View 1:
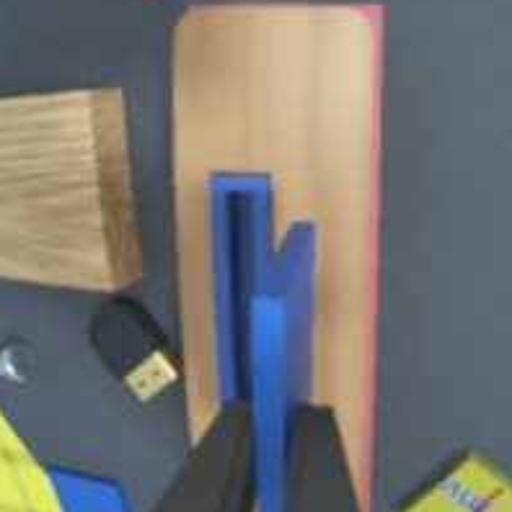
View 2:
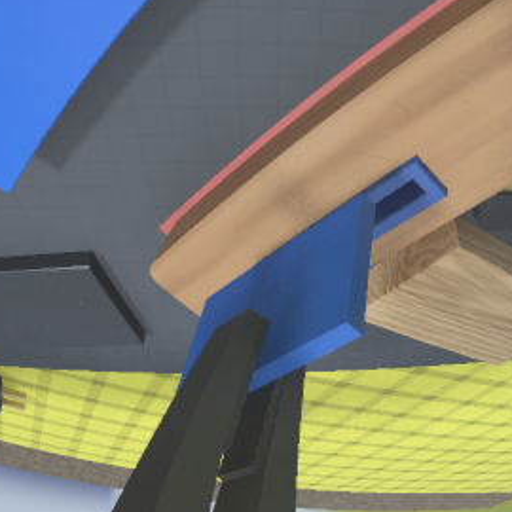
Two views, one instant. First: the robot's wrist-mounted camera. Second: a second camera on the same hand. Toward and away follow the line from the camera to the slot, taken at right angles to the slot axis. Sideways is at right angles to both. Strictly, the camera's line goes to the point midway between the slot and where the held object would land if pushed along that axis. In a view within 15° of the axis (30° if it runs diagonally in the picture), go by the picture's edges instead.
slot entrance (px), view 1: (242, 316)
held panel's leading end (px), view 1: (301, 359)
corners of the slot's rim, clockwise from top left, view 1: (227, 192), (251, 193), (258, 423), (236, 421)
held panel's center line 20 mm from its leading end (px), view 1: (288, 408)
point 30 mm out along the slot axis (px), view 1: (218, 371)
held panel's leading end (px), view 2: (281, 256)
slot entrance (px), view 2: (339, 238)
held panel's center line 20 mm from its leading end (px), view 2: (266, 313)
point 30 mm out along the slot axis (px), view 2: (321, 310)
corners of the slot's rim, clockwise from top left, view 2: (266, 276), (413, 180), (426, 194), (279, 286)
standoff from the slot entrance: 23.2 mm
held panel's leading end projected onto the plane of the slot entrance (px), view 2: (300, 203)
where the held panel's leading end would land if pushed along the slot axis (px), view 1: (309, 317)
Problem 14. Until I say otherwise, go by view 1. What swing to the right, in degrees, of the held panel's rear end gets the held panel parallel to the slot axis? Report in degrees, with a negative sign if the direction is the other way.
+2
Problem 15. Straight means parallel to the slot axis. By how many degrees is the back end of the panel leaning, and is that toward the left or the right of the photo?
2°, toward the left.
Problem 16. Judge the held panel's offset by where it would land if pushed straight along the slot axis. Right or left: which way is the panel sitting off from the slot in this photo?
right
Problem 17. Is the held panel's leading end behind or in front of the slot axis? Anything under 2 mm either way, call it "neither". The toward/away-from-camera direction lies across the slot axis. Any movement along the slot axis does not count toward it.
in front
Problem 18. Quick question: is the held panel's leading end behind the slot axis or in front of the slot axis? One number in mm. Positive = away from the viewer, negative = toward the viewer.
-5.1
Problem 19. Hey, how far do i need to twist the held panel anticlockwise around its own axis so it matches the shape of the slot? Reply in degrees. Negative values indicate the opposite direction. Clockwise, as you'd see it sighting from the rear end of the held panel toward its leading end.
+1
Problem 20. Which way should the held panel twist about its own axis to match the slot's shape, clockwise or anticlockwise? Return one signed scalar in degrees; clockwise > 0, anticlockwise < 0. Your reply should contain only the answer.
-1
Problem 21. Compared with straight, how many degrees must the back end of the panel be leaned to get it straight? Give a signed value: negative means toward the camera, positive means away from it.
-2°
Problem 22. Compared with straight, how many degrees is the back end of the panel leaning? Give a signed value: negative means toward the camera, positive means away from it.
+2°
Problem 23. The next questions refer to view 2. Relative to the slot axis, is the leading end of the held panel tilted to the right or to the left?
left
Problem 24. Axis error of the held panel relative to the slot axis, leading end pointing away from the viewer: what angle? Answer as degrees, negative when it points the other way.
0
